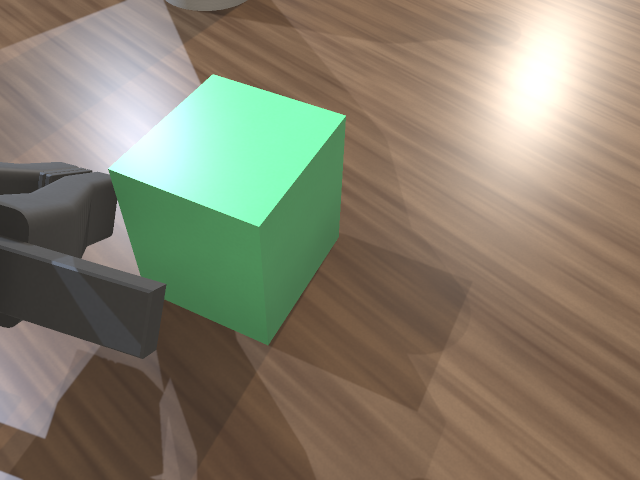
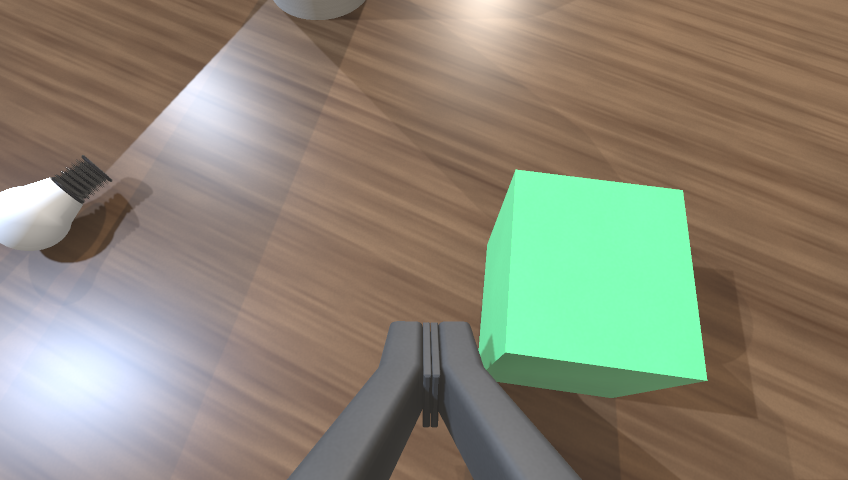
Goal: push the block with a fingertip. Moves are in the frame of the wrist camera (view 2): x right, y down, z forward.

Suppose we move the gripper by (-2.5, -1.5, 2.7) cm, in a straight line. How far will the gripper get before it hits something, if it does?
All the way
